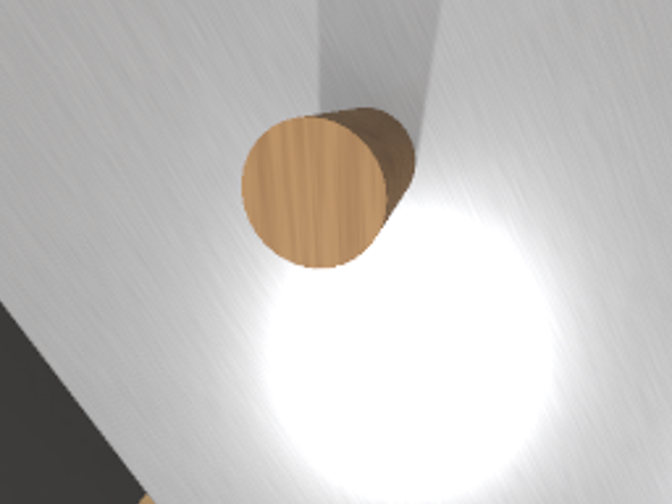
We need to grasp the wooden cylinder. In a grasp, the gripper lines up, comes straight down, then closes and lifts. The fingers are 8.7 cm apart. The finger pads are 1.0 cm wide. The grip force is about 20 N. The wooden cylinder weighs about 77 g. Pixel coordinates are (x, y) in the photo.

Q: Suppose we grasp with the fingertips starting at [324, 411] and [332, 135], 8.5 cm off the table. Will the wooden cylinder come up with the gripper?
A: No.
